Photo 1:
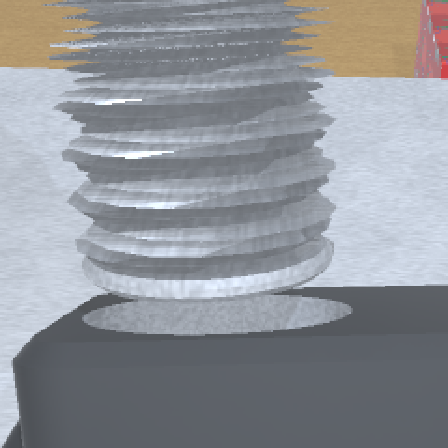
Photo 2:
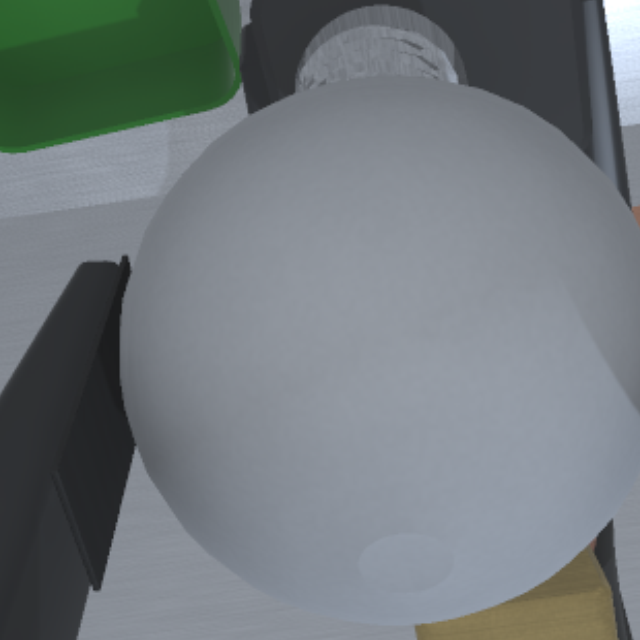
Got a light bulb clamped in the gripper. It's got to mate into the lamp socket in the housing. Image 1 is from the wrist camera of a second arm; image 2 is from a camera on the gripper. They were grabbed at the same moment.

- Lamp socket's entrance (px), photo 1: (219, 311)
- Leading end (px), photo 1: (209, 265)
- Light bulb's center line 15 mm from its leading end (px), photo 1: (196, 106)
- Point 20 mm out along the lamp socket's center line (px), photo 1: (208, 100)
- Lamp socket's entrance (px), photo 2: (381, 95)
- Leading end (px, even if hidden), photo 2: (376, 102)
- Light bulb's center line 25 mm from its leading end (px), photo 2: (381, 185)
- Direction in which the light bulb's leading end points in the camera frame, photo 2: [-0.03, -0.62, 0.79]
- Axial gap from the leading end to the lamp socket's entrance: 4.6 mm
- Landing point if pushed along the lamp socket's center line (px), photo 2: (376, 95)
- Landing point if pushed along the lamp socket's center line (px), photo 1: (212, 311)
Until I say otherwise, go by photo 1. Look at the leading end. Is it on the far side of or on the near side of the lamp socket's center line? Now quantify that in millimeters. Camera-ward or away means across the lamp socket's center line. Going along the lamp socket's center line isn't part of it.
0.2 mm to the far side
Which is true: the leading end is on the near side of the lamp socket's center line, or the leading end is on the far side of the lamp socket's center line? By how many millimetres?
0.2 mm to the far side
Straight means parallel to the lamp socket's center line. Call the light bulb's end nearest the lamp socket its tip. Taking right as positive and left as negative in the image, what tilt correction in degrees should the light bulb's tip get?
-2°
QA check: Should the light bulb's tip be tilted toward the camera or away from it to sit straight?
The tip should be tilted 10° toward the camera.
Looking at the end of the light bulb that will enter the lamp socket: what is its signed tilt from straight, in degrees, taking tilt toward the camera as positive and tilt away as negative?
-10°
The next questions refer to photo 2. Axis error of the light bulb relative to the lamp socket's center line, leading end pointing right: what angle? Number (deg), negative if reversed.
-1
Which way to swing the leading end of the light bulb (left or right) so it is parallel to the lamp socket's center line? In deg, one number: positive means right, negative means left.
1
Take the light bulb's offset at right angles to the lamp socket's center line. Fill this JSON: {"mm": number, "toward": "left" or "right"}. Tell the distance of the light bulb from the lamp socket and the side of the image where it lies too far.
{"mm": 0.7, "toward": "left"}
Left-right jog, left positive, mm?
-0.7 mm
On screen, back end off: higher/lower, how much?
Lower, 10°
